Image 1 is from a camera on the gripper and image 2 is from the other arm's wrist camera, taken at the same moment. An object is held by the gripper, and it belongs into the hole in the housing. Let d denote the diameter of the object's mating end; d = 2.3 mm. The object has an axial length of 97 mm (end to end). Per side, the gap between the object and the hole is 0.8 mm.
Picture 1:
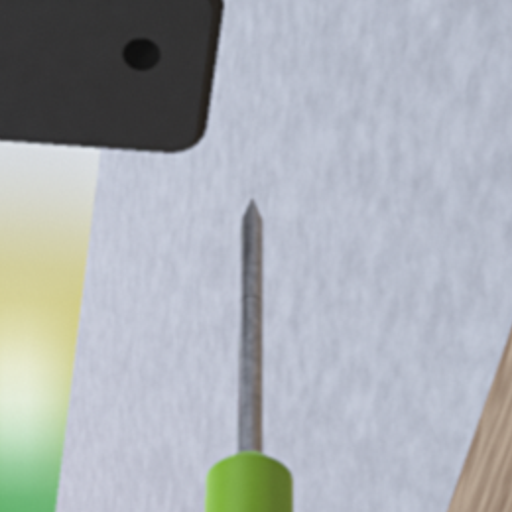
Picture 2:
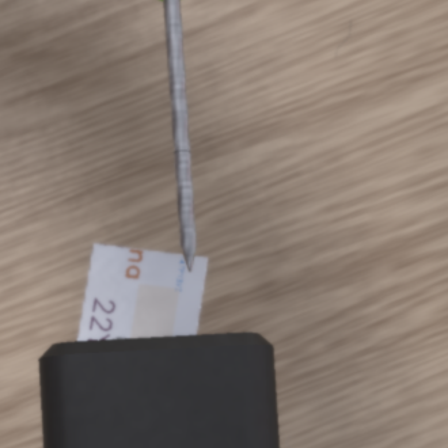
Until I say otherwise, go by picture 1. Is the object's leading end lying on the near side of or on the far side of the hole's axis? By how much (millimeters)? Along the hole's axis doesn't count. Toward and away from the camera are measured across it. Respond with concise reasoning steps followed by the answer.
Picture 1: tip at [252, 200], hole at [141, 54]
Picture 2: tip at [190, 271], hole at [132, 355]
Let g be the gap along the axis, d the offset away from picture 1's camera, and s the offset to the right in picture 1
s ≈ 10.8 mm
In picture 1 it looks 14.5 mm out along the axis: 0.59 g + 0.81 d - 0.05 s = 14.5
In picture 2 it looks 10.6 mm out along the axis: 1.0 g - 0.01 d - 0.08 s = 10.6
Solving: g = 11.6 mm, d = 10.1 mm
Final answer: far side, 10.1 mm
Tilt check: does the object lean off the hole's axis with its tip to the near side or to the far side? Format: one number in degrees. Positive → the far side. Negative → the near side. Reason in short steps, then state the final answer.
If it were straight, the object would be seen about 42° from end-on
It's seen about 40° from end-on
Its rear end leans 42 - 40 = 2° to the near side, so its tip points to the far side
Final answer: 2
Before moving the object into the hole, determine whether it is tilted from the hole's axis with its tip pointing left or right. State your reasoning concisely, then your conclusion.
Tip at [252, 200]
30 mm back along its center line: [250, 415]
If it were straight, that would be at [271, 419]
The difference has a component of 21.4 px left
At about 10.7 px/mm, that's 21.4 / 10.7 = 2.0 mm
Its rear end leans asin(2.0 / 30) = 4° that way, so its tip points right
Final answer: right
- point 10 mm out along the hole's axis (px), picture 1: [142, 116]
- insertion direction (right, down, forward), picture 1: [-0.05, -0.83, 0.56]
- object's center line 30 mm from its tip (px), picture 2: [174, 41]
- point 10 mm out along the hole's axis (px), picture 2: [127, 271]
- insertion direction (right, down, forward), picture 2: [0.06, 1.00, -0.02]
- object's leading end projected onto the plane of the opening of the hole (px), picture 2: [195, 360]
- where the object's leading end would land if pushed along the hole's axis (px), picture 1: [245, 128]
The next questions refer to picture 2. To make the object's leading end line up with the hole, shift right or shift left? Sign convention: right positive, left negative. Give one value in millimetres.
-7.8
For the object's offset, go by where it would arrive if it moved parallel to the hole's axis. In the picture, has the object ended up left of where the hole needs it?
No
